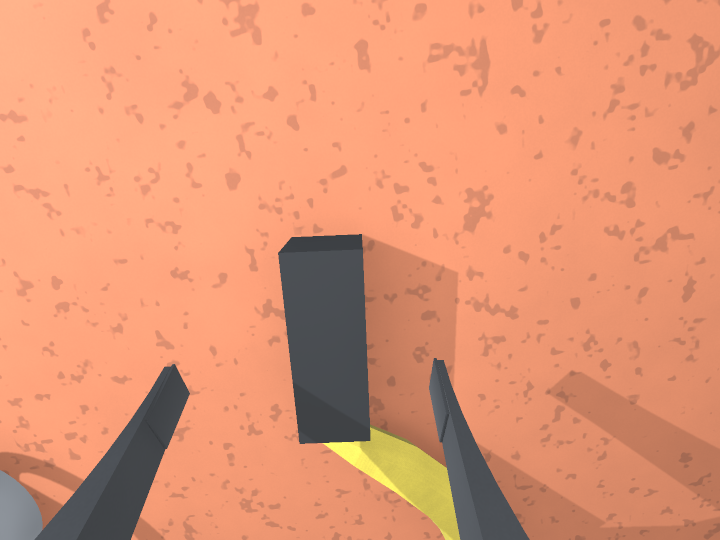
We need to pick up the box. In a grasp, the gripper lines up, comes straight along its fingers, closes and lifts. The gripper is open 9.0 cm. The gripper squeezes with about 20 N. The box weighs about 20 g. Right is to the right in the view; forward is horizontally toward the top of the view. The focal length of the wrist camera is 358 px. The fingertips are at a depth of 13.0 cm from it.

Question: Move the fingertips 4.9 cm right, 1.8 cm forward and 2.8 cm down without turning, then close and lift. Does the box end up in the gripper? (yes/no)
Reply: no

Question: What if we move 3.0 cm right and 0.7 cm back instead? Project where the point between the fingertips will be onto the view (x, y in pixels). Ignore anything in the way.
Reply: [388, 392]

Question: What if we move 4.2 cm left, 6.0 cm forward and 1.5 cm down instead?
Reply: [185, 205]

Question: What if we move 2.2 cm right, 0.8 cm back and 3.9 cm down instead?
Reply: [366, 342]

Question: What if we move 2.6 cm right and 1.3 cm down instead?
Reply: [377, 356]

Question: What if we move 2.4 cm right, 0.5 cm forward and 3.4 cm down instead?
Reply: [369, 323]

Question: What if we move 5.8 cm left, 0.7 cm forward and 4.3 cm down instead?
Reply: [195, 312]

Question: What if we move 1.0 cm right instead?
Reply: [335, 376]
